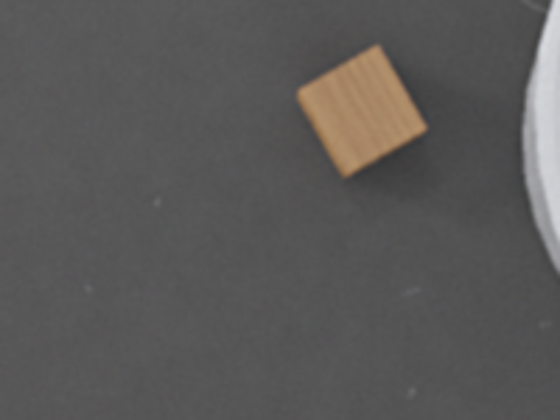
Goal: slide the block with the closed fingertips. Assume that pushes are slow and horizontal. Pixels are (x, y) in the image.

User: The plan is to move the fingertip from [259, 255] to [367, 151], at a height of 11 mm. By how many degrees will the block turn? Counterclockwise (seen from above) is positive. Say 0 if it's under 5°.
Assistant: 29
